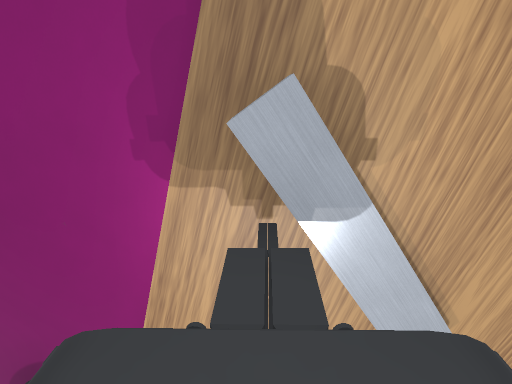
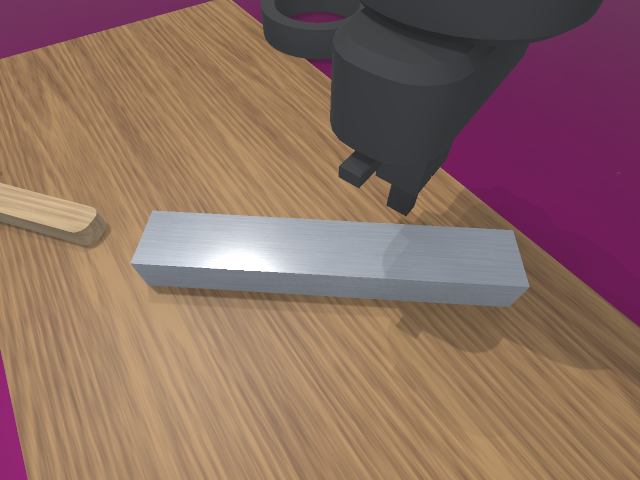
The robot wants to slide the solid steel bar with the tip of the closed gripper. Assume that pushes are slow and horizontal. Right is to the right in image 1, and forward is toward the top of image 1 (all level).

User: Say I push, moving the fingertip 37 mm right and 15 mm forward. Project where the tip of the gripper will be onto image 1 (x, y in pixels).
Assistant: (346, 207)

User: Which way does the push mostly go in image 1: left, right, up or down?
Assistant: right

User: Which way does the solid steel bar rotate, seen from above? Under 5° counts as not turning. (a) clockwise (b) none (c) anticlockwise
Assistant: a
